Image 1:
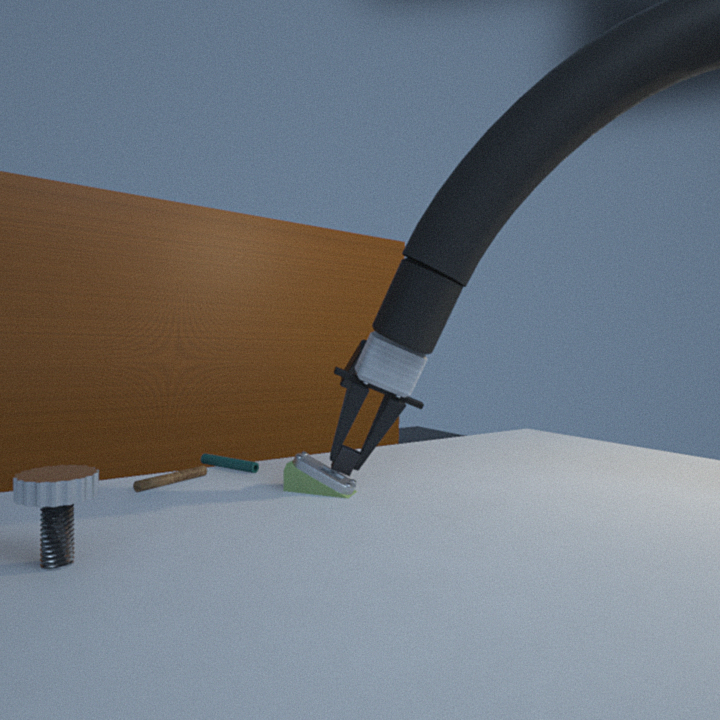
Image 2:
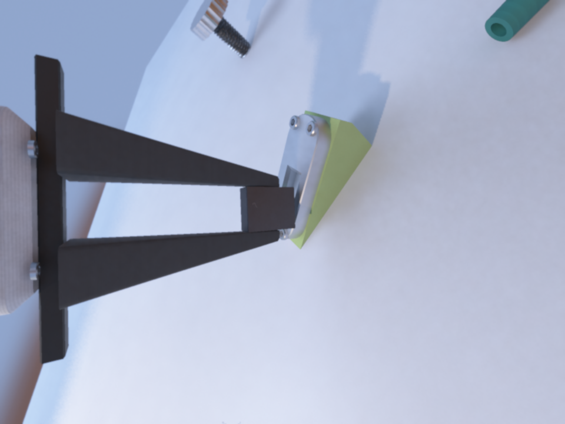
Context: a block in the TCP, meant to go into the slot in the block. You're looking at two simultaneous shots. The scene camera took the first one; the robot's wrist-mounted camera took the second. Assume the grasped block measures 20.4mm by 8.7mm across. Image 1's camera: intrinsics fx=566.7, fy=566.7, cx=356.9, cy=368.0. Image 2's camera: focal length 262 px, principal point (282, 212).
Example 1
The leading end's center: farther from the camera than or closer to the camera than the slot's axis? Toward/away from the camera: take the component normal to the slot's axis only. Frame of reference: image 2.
Closer
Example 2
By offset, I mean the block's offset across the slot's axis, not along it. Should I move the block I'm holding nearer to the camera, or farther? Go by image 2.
I should move it farther.
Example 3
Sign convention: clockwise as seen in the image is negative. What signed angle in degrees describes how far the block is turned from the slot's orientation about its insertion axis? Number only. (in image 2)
26
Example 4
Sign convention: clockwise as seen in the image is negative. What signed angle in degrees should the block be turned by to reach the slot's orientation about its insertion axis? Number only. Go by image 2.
-26
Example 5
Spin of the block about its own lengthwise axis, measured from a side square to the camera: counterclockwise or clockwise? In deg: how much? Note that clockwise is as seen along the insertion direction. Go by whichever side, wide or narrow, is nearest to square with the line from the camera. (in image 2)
Clockwise, 1°
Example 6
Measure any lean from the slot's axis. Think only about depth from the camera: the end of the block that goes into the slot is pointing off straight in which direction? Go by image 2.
Toward the camera
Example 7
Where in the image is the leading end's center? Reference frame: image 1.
(340, 470)
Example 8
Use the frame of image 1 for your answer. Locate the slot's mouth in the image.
(331, 472)
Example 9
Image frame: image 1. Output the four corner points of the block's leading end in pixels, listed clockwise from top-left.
(330, 464), (348, 472), (349, 476), (330, 469)
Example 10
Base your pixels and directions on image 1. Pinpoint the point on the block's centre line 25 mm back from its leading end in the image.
(351, 449)
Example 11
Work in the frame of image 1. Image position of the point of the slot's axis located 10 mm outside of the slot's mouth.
(335, 463)
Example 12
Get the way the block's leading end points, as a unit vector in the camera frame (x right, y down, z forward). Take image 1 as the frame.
[-0.44, 0.87, 0.23]
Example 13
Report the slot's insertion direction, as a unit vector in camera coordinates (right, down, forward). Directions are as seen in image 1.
[-0.41, 0.90, 0.17]
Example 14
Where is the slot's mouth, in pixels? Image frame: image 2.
(288, 191)
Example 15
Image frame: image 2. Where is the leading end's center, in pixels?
(290, 207)
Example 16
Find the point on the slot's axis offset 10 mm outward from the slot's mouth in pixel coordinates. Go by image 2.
(272, 191)
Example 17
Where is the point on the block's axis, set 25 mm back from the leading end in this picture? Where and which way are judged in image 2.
(244, 209)
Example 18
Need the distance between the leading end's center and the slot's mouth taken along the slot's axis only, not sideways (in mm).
2.8 mm
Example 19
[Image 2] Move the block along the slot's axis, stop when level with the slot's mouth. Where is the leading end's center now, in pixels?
(295, 207)
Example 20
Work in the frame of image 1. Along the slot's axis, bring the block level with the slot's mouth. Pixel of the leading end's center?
(338, 473)
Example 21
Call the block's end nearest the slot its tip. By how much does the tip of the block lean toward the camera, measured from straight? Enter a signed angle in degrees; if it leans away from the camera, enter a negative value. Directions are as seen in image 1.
-4°
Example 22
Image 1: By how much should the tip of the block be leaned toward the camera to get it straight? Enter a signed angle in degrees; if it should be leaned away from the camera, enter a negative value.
4°
